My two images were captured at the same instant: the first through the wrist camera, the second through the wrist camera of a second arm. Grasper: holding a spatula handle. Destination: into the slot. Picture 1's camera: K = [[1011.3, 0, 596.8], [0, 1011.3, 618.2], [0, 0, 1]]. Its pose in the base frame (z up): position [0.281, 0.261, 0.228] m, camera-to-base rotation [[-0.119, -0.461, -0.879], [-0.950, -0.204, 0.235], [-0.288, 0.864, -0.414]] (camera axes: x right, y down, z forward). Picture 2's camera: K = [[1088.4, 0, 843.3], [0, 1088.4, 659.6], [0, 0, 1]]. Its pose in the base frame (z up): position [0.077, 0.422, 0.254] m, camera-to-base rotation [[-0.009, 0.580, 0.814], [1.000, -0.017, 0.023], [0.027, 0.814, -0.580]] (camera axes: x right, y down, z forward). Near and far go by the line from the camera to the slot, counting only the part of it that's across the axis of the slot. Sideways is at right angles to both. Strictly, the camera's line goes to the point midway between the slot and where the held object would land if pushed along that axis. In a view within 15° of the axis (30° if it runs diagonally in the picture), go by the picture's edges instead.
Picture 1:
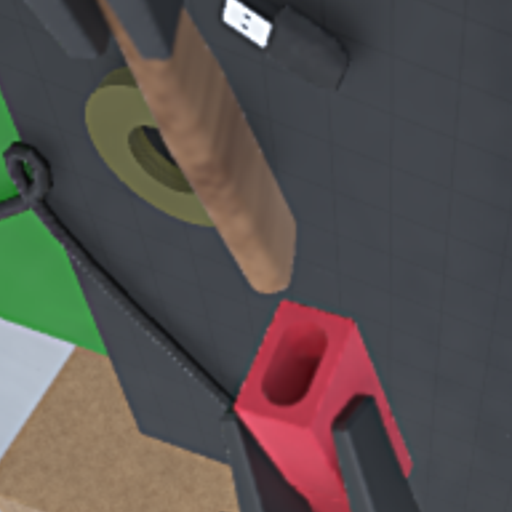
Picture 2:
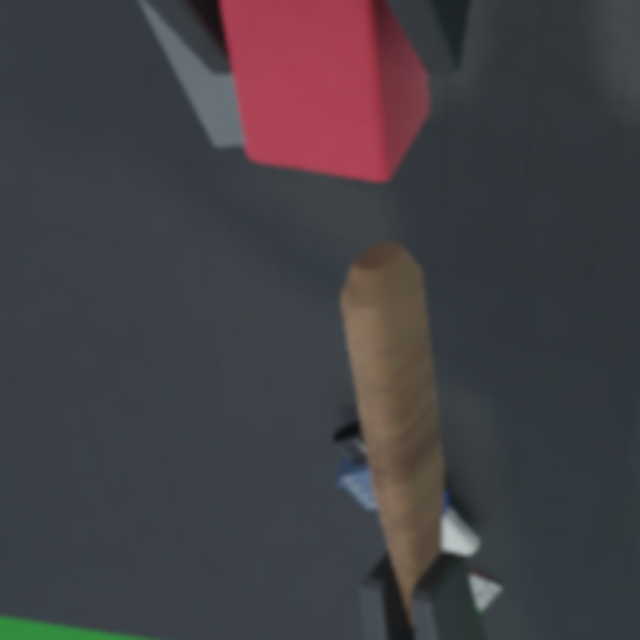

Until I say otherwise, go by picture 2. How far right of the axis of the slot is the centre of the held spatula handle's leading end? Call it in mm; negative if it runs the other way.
+2.4

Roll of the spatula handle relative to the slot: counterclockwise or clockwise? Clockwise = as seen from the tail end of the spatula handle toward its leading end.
Counterclockwise

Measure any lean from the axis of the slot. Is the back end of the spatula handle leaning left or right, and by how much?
Right, 2°

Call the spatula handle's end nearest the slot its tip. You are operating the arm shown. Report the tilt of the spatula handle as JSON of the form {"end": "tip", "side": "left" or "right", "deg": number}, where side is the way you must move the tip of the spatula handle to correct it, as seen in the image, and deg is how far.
{"end": "tip", "side": "right", "deg": 2}

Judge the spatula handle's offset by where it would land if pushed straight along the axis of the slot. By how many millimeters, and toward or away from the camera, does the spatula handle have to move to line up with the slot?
7.7 mm toward the camera.

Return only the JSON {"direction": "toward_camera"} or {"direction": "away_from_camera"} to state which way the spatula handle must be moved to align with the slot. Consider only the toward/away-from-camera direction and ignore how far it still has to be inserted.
{"direction": "toward_camera"}

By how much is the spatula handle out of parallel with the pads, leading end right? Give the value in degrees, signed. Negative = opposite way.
0
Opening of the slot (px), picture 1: [294, 363]
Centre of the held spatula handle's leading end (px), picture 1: [280, 266]
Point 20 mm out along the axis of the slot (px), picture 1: [261, 302]
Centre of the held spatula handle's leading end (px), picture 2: [378, 255]
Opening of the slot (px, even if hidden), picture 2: [345, 134]
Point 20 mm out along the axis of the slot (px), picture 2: [363, 293]
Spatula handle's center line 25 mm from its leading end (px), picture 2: [400, 416]
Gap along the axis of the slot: 18.5 mm
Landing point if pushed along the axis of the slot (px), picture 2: [364, 111]
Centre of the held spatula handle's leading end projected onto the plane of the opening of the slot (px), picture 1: [309, 325]
